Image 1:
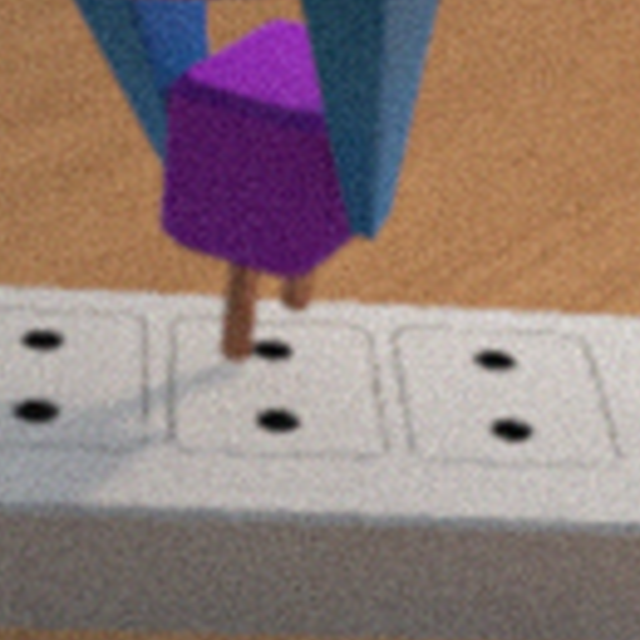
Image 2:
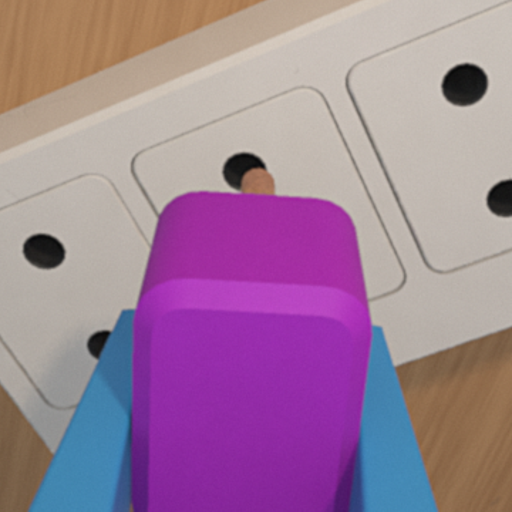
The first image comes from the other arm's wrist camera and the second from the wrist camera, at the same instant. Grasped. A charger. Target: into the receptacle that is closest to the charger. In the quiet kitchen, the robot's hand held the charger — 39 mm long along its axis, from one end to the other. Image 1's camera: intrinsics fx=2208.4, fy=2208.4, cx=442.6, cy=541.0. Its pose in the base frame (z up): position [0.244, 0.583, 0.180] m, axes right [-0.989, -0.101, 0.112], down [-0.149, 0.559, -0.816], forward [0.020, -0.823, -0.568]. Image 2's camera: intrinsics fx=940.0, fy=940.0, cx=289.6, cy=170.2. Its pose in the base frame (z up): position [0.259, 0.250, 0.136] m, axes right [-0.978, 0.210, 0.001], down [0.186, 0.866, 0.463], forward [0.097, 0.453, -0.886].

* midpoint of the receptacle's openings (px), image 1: [274, 384]
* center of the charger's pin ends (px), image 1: [265, 331]
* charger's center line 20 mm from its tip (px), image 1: [280, 198]
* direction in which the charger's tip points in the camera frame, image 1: [-0.14, 0.84, 0.52]
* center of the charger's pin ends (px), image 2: [254, 245]
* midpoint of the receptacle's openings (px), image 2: [272, 225]
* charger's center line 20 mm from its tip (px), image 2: [250, 327]
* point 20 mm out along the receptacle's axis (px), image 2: [270, 307]
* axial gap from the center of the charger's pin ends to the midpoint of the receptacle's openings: 7.3 mm
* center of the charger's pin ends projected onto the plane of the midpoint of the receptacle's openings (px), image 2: [255, 217]
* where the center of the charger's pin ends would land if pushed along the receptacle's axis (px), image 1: [262, 376]
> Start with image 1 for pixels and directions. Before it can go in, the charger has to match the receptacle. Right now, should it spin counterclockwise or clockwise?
counterclockwise
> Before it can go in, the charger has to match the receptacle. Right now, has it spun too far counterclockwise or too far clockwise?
clockwise
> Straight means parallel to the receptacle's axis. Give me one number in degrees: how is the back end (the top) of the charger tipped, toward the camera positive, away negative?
-3°
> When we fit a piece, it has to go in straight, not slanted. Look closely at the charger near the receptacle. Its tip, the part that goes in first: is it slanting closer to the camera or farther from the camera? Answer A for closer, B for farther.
A
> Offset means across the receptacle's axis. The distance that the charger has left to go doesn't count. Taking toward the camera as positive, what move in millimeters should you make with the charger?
2.0 mm
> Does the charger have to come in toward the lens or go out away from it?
in
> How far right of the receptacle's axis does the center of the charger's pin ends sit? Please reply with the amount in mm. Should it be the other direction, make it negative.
-1.9
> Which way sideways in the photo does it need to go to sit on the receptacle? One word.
right
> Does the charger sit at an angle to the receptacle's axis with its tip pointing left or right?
left
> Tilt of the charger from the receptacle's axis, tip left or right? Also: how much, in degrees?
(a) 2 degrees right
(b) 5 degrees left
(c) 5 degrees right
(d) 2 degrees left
d
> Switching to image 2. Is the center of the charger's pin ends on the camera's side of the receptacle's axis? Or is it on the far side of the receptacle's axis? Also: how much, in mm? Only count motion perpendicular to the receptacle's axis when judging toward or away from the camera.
1.1 mm to the camera's side
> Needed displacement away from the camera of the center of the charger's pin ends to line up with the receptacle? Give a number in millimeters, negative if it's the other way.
+1.1
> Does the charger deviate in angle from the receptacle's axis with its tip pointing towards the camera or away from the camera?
away
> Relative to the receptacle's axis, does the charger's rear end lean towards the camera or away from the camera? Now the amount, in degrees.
3 degrees towards
